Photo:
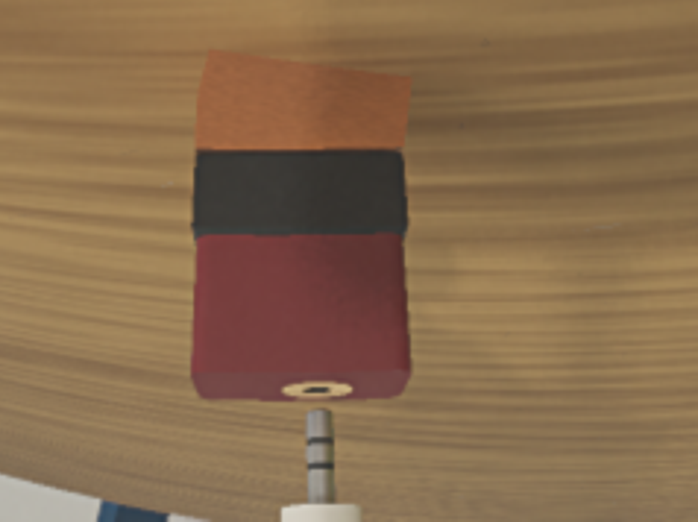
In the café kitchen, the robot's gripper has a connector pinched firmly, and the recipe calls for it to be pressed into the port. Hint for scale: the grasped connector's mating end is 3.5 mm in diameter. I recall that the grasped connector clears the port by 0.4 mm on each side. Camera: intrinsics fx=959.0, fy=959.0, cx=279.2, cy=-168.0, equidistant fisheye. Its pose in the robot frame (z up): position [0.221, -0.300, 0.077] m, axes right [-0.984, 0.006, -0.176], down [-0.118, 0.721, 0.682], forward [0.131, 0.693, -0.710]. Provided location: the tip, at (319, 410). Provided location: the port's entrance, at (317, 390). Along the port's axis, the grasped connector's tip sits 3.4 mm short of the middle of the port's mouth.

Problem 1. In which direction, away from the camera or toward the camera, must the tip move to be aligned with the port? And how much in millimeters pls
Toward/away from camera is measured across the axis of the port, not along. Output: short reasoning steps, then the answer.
Tip at (319, 410), port at (317, 390)
Gap along the axis ≈ 3.4 mm
Pushed straight in, it lands at (319, 386)
Its miss has a component of 3.9 px toward the camera
Scale that way ≈ 1.58 px/mm
Offset = 3.9 / 1.58 = 2.5 mm
So: 2.5 mm away

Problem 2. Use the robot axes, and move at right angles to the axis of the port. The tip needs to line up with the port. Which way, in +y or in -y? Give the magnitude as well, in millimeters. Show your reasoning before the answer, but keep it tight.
Move right ≈ -0.3 mm, along [-0.98, -0.03, -0.18]
Move away from the camera ≈ 2.4 mm, along [-0.03, 1.00, -0.01]
y: -0.3 × -0.03 + 2.4 × 1.0 = 2.4 mm
So: 2.4 mm +y

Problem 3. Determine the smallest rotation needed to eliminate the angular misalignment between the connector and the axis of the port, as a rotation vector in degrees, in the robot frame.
[-2, 0, 0]

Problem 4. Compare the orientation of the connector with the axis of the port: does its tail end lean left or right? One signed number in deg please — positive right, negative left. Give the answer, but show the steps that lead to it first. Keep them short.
Tip at (319, 410)
10 mm back along its center line: (321, 480)
If it were straight, that would be at (320, 481)
The difference has a component of 0.3 px right
At about 7.83 px/mm, that's 0.3 / 7.83 = 0.0 mm
Its tail end leans asin(0.0 / 10) = 0° that way
So: 0

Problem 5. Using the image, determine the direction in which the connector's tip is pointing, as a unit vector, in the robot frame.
[0.18, 0.04, -0.98]

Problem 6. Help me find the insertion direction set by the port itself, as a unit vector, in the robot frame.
[0.18, 0.00, -0.98]

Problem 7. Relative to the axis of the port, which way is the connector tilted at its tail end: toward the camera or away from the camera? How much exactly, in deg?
Can't tell exactly from this view: somewhere between 10° toward and 19° away. I'd look again from closer, or from another side.

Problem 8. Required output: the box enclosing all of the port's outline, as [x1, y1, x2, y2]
[301, 386, 332, 393]

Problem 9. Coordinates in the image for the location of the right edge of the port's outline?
(332, 389)

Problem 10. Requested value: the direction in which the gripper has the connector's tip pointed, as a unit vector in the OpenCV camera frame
[0.00, -0.66, 0.75]

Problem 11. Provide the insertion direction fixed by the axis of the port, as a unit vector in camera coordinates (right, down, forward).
[0.00, -0.69, 0.72]

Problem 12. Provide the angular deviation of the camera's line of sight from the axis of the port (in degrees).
77

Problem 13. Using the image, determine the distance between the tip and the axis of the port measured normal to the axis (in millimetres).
2.5
